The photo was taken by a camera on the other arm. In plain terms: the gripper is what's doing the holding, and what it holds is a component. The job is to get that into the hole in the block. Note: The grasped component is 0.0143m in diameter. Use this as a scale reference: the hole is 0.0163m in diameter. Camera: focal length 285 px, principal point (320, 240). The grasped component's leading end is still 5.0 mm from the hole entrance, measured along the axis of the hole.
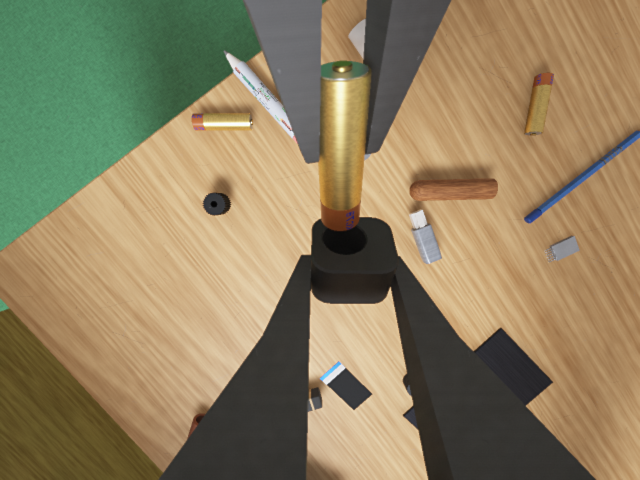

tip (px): (340, 217)
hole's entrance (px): (344, 237)
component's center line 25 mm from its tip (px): (341, 159)
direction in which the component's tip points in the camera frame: [0.04, 0.67, 0.74]
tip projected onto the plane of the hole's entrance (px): (339, 227)
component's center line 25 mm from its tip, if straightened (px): (346, 157)
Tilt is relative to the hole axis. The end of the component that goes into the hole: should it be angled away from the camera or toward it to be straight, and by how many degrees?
Toward the camera, 2.4°
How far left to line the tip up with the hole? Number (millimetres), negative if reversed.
-2
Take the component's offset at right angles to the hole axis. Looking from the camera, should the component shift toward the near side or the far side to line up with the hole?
Near side
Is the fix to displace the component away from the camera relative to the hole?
No
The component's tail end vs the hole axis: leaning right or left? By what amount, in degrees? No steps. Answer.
3.6° left
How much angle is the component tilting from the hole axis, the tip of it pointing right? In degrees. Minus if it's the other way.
3.6
